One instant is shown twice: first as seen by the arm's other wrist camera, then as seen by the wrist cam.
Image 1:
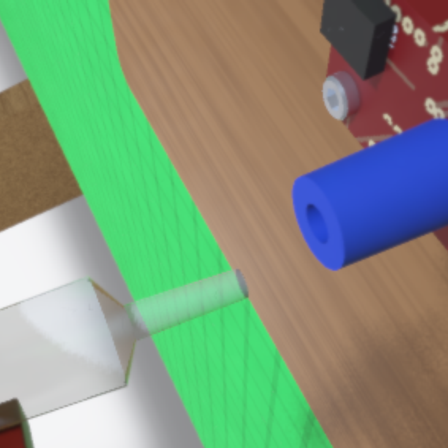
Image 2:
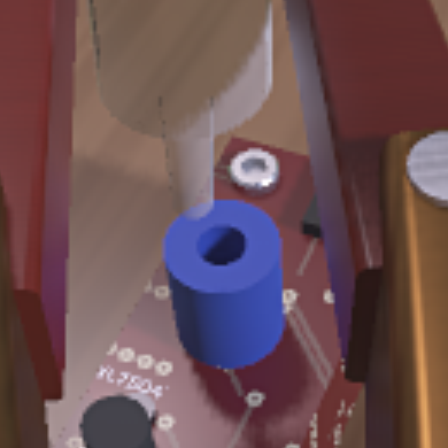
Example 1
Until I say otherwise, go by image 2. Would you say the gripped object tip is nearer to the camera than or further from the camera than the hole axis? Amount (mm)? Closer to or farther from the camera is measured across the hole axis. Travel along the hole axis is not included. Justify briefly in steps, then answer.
Image 2: tip at [192, 203], hole at [221, 245]
Image 1: tip at [242, 283], hole at [317, 223]
Let g be the gap along the axis, d the offset away from image 2's camera, and s the offset to the right in image 2
s ≈ -2.4 mm
In image 2 it looks 4.4 mm out along the axis: 0.59 g + 0.81 d + 0.01 s = 4.4
In image 1 it looks 9.9 mm out along the axis: 0.95 g + 0.28 d - 0.16 s = 9.9
Solving: g = 10.7 mm, d = -2.3 mm
=> Nearer, 2.3 mm
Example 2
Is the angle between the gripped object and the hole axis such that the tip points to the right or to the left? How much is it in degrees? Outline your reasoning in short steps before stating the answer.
Tip at [192, 203]
20 mm back along its center line: [183, 55]
If it were straight, that would be at [173, 59]
The difference has a component of 10.5 px to the right
At about 11.61 px/mm, that's 10.5 / 11.61 = 0.9 mm
Its back end leans asin(0.9 / 20) = 3° that way, so its tip points to the left
=> Left, 3 degrees
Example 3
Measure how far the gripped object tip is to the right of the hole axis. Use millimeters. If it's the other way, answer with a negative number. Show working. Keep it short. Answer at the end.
Tip at [192, 203], hole at [221, 245]
Gap along the axis ≈ 10.8 mm
Pushed straight in, it lands at [201, 266]
Its miss has a component of 22.6 px to the left
Scale that way ≈ 9.53 px/mm
Offset = 22.6 / 9.53 = 2.4 mm
=> -2.4
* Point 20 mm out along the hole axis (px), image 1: [160, 289]
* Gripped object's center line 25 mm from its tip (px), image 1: [52, 350]
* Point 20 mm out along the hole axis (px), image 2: [207, 120]
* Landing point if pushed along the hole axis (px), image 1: [329, 247]
